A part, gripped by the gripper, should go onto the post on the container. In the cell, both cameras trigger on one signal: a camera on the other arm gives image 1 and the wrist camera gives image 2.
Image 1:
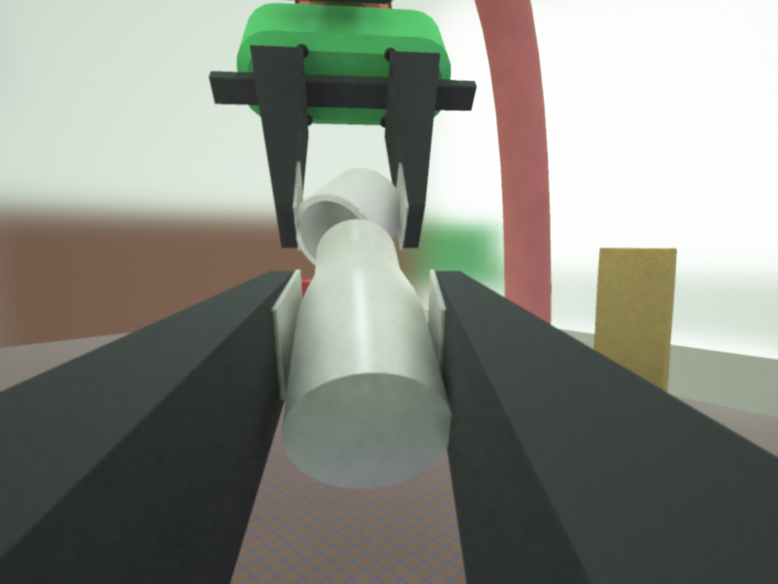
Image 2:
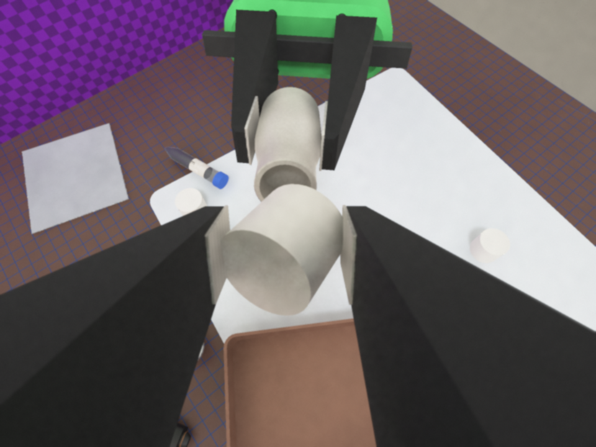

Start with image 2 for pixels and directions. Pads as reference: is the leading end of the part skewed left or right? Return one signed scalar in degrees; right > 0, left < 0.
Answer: 27

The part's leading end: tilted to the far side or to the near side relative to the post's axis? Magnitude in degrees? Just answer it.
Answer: 1° to the far side

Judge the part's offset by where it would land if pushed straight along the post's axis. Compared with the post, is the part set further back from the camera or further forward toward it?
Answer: Further back

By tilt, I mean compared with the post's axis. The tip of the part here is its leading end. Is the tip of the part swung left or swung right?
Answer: It's swung right.

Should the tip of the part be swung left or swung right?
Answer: It should be swung left.
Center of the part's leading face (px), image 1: [333, 237]
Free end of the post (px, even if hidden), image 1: [356, 255]
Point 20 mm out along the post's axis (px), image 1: [354, 222]
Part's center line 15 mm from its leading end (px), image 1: [355, 217]
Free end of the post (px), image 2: [285, 187]
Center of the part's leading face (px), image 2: [304, 224]
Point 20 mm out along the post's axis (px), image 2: [282, 227]
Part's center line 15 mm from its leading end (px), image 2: [278, 255]
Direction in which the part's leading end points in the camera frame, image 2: [0.46, -0.53, 0.71]
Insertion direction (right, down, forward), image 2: [0.01, -0.62, 0.78]
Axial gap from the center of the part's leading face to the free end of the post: 15.4 mm
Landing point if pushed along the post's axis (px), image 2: [304, 194]
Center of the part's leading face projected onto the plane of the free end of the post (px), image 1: [332, 264]

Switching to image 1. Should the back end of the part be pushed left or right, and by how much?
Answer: Left, 27°

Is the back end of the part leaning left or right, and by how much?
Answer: Right, 27°

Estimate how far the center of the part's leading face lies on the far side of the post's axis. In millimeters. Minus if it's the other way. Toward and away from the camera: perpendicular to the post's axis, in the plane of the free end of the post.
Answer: 2.5
